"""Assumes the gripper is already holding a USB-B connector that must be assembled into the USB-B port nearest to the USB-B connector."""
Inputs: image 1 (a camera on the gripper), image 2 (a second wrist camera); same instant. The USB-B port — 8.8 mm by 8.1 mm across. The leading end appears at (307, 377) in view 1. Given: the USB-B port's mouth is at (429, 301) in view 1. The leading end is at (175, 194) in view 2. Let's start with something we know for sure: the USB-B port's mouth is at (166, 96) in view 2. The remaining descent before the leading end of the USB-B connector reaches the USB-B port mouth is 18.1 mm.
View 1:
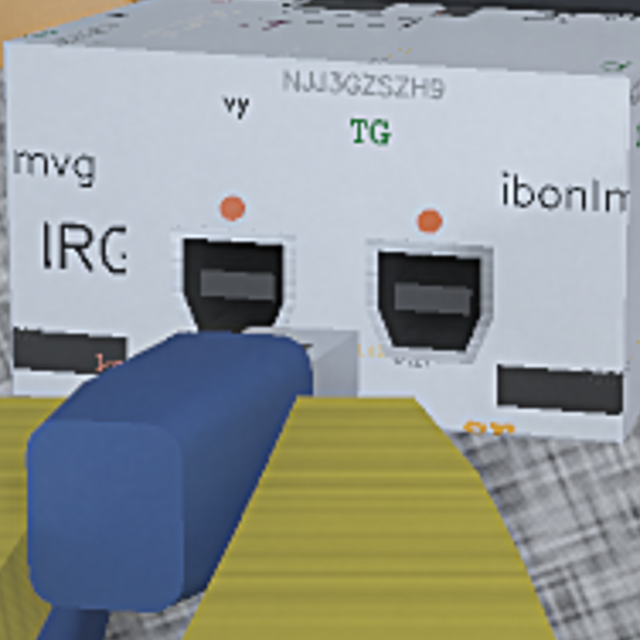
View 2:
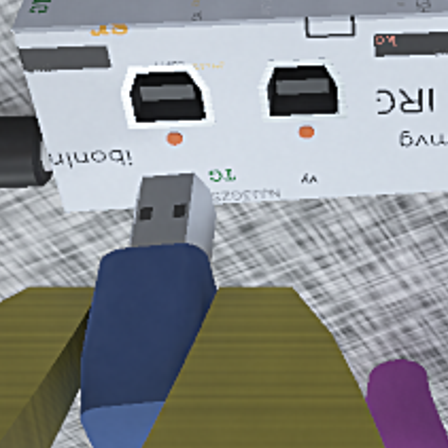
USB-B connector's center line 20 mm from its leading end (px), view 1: (183, 461)
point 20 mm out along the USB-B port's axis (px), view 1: (342, 384)
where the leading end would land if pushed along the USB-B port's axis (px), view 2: (193, 93)
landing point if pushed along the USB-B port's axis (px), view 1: (390, 303)
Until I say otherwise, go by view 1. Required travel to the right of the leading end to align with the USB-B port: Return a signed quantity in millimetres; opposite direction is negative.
3
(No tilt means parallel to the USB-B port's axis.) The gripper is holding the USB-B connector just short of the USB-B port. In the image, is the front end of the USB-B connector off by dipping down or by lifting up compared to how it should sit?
down
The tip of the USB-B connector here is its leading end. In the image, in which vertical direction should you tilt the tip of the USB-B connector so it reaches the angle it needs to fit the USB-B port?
Up
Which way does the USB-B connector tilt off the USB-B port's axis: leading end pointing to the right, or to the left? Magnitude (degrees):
0 degrees
